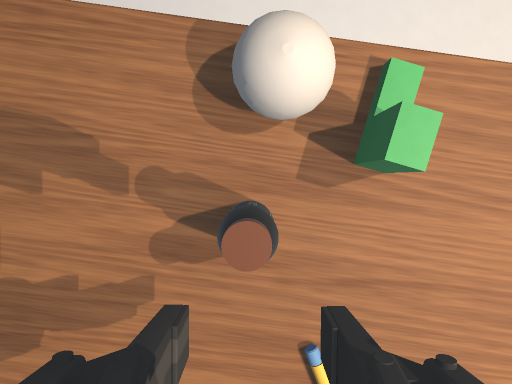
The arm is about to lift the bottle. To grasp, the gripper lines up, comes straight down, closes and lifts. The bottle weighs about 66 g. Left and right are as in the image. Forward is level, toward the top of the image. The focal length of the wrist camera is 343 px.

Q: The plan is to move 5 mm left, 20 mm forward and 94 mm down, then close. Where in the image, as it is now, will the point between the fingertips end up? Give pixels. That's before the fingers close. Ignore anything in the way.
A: [247, 234]

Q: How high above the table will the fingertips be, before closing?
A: 60 mm

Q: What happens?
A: It's held firmly, and lifts cleanly.

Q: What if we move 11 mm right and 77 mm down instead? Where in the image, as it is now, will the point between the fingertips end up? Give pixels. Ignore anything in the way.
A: [274, 272]

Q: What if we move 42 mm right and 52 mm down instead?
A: [335, 286]

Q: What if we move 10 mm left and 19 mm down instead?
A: [231, 311]

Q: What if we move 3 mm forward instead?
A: [256, 323]

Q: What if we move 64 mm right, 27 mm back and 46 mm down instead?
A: [382, 344]

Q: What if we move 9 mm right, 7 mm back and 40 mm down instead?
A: [273, 307]

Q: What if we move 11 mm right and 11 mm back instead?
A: [284, 361]
